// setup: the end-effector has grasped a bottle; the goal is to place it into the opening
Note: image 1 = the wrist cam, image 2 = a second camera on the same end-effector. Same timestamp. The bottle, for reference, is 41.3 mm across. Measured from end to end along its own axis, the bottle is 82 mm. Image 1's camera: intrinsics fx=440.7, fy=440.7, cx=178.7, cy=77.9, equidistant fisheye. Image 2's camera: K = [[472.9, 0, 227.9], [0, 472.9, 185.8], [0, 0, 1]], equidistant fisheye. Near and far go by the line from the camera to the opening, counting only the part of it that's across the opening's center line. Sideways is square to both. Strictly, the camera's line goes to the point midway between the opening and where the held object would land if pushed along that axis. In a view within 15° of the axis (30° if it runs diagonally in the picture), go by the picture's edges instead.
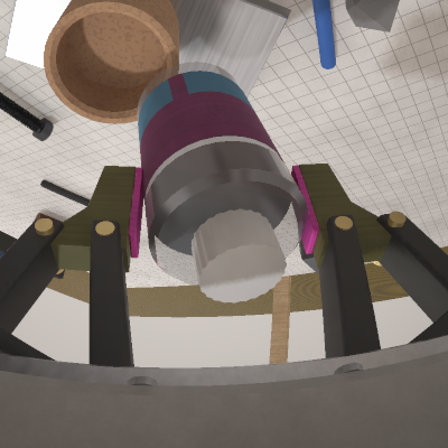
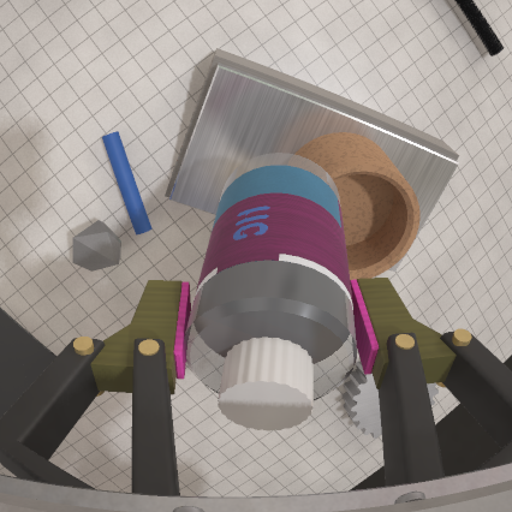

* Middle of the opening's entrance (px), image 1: (109, 67)
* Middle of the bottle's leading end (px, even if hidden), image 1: (191, 110)
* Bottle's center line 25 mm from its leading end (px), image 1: (202, 145)
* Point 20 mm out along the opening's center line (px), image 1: (102, 94)
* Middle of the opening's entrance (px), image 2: (356, 227)
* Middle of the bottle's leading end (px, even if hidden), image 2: (280, 203)
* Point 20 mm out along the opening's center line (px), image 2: (369, 256)
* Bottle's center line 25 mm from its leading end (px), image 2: (277, 247)
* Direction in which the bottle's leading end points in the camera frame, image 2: [0.12, -0.51, 0.85]
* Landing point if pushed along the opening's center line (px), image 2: (278, 193)
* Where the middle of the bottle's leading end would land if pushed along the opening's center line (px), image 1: (190, 100)

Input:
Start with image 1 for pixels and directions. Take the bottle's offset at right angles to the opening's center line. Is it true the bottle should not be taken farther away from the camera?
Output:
Yes

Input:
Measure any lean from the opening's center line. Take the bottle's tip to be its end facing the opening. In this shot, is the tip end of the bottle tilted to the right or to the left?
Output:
It's tilted to the left.

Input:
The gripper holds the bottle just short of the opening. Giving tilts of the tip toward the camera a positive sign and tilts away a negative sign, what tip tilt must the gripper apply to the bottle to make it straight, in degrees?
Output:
+6°

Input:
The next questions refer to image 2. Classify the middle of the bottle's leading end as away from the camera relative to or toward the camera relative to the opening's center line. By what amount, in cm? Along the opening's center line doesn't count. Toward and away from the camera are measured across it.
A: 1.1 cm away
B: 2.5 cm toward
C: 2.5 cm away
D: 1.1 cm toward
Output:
B

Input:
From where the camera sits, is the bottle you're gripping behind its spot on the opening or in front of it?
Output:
In front

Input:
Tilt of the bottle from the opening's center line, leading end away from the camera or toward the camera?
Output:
Toward

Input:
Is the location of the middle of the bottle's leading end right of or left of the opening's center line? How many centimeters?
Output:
Left, 2.3 cm
